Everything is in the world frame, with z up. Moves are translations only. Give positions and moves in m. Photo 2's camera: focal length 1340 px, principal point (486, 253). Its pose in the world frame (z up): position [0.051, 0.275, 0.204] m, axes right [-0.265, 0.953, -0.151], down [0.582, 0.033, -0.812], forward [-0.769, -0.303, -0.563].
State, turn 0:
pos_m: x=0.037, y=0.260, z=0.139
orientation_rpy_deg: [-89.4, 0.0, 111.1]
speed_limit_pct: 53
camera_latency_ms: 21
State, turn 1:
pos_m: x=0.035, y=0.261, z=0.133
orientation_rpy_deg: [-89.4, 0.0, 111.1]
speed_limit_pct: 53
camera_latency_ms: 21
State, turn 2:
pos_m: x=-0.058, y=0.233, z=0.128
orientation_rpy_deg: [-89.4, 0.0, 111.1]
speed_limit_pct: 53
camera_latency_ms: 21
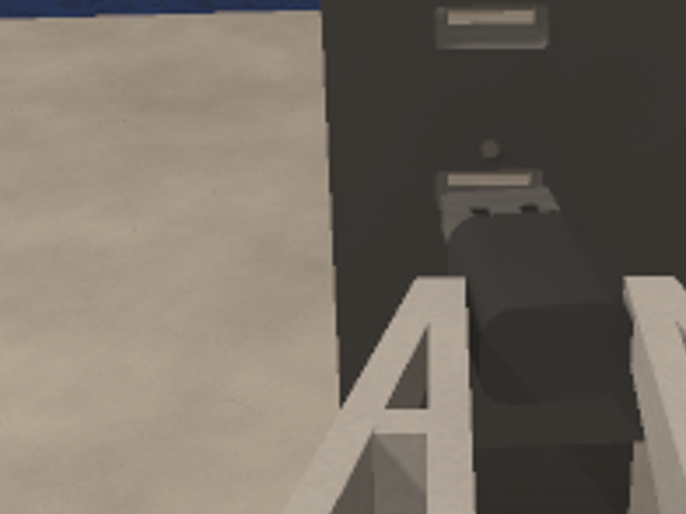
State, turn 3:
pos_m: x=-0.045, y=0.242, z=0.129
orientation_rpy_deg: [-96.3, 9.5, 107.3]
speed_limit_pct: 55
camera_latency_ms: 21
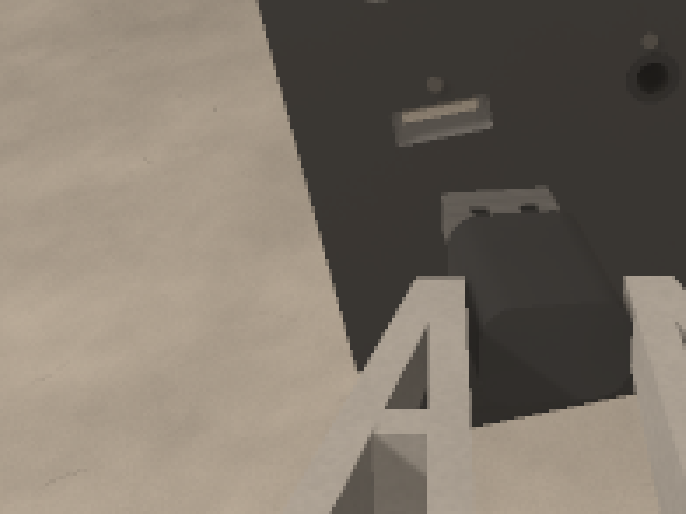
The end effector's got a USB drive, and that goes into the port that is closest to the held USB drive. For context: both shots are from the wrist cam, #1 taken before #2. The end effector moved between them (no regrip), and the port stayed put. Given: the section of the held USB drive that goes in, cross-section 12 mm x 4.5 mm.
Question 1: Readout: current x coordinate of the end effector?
-0.045 m

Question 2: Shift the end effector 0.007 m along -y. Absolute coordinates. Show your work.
Now at x=-0.045, y=0.242, z=0.129
Move by x=0.000, y=-0.007, z=0.000
x: -0.045 + 0.000 = -0.045
y: 0.242 - 0.007 = 0.235
z: 0.129 + 0.000 = 0.129
=> x=-0.045, y=0.235, z=0.129
